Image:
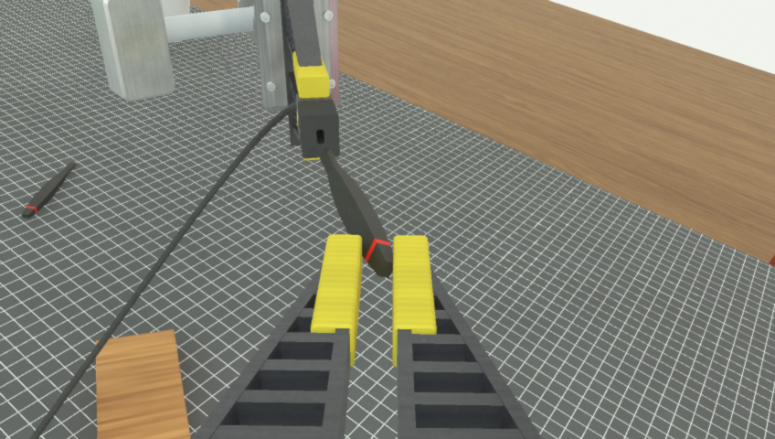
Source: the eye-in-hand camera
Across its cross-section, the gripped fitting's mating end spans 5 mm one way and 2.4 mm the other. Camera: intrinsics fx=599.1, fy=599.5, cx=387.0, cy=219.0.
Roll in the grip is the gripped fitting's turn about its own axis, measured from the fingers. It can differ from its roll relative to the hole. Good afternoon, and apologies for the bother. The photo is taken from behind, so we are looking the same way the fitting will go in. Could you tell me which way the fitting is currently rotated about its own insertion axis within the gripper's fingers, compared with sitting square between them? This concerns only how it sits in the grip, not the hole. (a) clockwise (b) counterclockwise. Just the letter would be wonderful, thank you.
a
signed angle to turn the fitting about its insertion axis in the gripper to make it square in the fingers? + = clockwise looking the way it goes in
-25°
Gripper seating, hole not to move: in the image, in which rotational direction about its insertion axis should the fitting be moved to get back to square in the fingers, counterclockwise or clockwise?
Counterclockwise
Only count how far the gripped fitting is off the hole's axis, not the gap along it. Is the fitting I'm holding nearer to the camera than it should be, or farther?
It's farther than it should be.
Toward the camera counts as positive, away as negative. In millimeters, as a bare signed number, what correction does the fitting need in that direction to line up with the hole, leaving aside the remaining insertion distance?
1.3
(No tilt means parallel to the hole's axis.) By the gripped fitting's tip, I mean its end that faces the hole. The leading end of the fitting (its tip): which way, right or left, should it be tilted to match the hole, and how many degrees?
Right, 6°
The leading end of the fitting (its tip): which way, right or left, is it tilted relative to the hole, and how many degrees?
Left, 6°
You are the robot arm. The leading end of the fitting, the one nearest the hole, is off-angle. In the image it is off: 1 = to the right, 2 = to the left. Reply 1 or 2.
2
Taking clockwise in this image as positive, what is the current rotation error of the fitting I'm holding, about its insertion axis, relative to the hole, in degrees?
+25°
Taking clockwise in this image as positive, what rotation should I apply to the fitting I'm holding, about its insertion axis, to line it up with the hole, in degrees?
-25°
